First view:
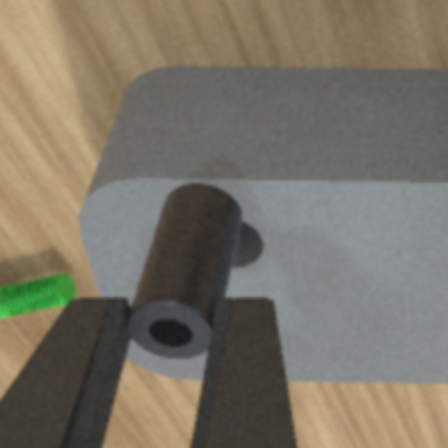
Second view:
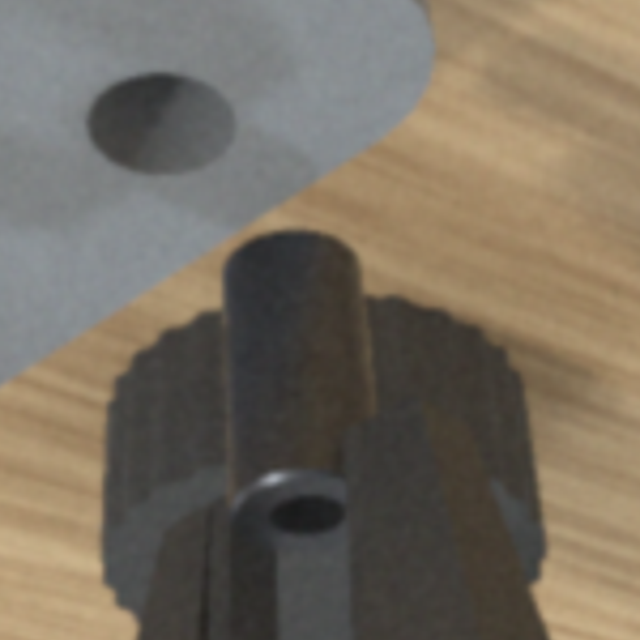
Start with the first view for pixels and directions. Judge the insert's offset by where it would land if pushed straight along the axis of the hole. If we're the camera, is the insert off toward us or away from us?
toward us
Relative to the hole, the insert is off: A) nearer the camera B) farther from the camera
A
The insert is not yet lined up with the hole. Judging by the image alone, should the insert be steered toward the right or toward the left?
Toward the right
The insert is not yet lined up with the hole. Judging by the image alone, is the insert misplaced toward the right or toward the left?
Toward the left
